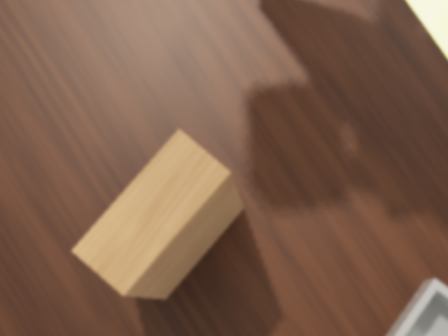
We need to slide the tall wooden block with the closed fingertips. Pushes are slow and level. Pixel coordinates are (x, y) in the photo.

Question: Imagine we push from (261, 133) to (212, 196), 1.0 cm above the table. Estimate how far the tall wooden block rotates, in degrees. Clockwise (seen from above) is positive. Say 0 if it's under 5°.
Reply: 0
